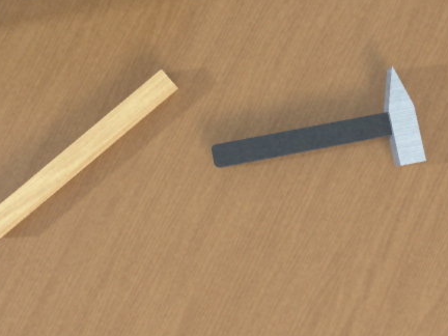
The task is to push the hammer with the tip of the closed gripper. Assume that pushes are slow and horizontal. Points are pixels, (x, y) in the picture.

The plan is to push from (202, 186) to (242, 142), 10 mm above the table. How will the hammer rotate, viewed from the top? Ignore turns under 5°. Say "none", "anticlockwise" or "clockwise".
clockwise
